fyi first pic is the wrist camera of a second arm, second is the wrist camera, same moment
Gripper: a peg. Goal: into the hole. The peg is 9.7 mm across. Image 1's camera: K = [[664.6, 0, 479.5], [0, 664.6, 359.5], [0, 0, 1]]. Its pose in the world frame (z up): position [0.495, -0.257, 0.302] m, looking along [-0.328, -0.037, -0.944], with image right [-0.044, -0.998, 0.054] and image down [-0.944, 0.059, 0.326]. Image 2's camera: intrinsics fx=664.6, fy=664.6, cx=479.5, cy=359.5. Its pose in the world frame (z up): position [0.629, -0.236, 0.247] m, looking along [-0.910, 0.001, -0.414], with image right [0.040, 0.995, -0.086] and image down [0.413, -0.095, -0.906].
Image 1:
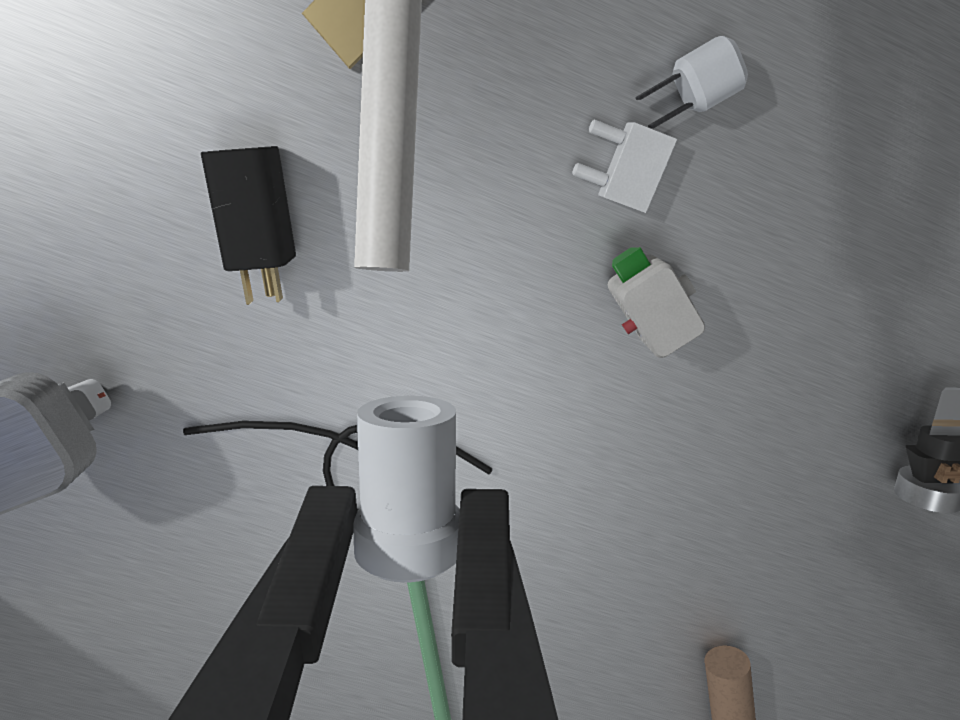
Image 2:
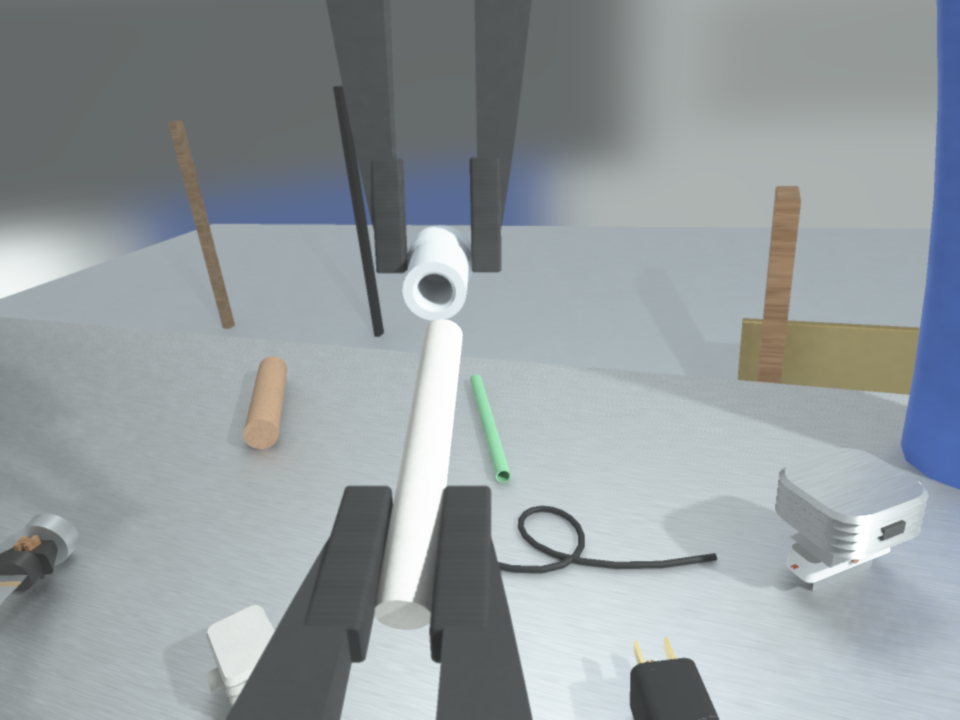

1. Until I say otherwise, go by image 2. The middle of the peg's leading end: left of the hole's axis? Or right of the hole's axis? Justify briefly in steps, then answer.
Leading end at (443, 334), hole at (434, 291)
Gap along the axis ≈ 26.3 mm
Pushed straight in, it lands at (449, 294)
Its miss has a component of 14.8 px right
Scale that way ≈ 3.47 px/mm
Offset = 14.8 / 3.47 = 4.3 mm
So: right
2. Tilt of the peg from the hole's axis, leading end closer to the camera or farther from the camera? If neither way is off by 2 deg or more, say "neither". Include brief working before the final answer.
If it were straight, the peg would be seen about 27° from end-on
It's seen about 39° from end-on
Its tail end leans 39 - 27 = 12° farther from the camera, so its leading end points closer to the camera
So: closer
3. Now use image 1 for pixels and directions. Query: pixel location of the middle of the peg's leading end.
(382, 269)
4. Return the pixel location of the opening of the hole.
(407, 410)
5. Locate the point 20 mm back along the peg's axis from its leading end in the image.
(387, 155)
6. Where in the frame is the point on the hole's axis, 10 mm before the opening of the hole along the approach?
(406, 359)
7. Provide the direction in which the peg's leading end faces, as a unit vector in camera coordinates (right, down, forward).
[-0.05, 1.00, 0.06]
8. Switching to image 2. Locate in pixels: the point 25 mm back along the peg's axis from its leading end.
(433, 403)
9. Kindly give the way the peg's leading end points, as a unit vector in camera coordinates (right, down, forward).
[0.05, -0.65, 0.76]
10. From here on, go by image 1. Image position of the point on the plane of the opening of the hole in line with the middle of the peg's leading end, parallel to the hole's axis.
(385, 409)
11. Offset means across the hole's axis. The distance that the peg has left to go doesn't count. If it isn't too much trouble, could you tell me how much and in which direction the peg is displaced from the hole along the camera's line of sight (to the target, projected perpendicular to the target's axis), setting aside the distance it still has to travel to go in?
1.3 mm away from the camera
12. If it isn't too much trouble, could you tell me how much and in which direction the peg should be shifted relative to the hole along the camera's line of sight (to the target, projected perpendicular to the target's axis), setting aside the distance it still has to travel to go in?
1.3 mm toward the camera
